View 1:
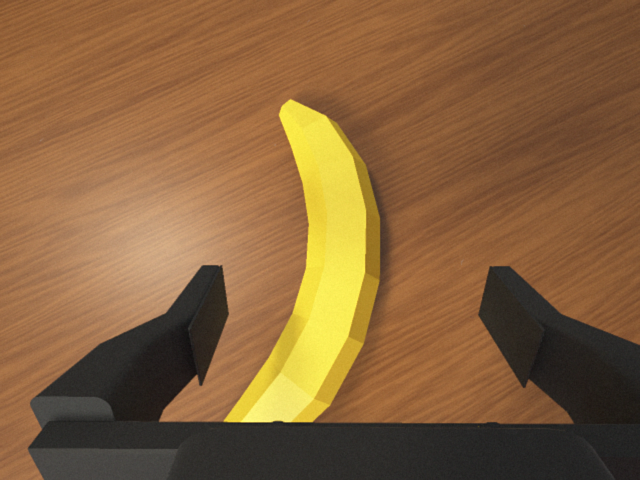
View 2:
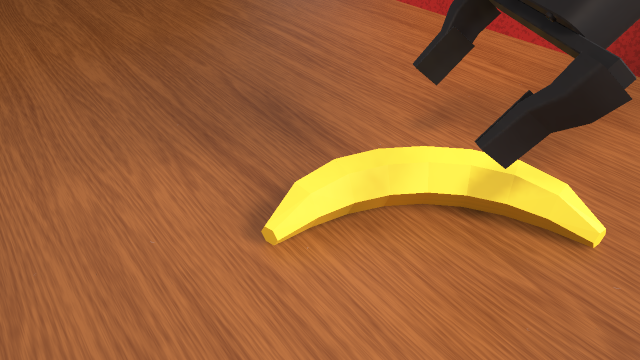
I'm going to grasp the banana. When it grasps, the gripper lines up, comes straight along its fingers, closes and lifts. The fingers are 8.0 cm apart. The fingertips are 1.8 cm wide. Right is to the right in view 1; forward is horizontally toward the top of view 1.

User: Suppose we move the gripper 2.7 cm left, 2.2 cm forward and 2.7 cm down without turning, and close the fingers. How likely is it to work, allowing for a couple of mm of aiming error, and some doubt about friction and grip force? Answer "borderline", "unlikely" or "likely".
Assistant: borderline

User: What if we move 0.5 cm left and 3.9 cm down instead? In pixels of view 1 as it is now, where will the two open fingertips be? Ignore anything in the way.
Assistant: (237, 300) and (430, 301)

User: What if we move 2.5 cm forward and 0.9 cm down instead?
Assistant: (237, 220) and (464, 221)
